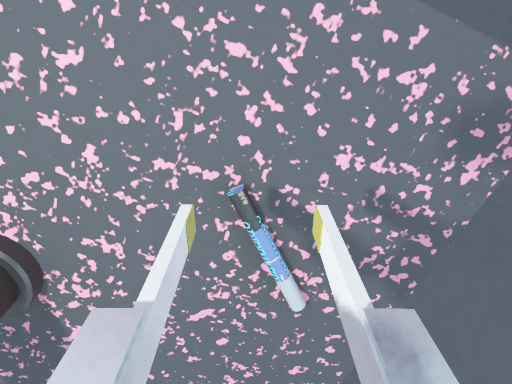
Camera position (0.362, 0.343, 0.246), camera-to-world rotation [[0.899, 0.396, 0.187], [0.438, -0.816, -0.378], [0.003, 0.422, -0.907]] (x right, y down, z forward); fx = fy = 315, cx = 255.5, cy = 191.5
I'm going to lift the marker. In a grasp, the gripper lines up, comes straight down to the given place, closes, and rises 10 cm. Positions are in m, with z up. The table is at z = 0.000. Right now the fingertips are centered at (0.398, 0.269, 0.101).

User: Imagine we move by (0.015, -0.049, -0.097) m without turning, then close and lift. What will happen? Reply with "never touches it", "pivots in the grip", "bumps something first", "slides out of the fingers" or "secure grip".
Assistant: secure grip

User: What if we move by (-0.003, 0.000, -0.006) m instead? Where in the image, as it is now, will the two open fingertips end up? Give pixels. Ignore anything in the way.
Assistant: (191, 210) and (306, 210)

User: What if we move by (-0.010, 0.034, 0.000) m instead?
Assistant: (201, 154) and (331, 155)

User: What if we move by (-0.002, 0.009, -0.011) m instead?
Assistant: (201, 194) and (315, 194)

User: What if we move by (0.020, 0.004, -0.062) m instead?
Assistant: (238, 181) and (325, 181)

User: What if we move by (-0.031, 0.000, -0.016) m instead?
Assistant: (147, 182) and (260, 183)

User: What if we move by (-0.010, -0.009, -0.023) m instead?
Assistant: (180, 204) and (285, 204)

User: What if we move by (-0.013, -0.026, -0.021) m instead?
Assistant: (165, 225) and (267, 225)

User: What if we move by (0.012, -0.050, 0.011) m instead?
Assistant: (179, 304) and (290, 304)
